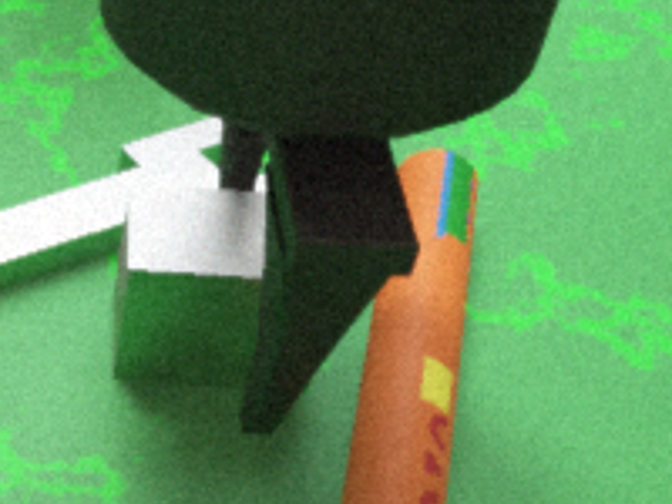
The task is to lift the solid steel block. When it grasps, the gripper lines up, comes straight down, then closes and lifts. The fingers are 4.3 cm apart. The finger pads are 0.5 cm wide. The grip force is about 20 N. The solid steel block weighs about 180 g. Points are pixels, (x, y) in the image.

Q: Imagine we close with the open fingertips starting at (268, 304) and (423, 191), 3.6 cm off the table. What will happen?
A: The fingers miss it, and close on air.
